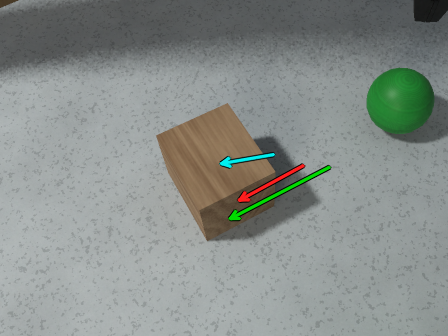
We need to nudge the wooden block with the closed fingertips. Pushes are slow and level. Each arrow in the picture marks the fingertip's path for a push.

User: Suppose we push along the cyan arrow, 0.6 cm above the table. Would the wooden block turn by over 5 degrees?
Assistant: Yes
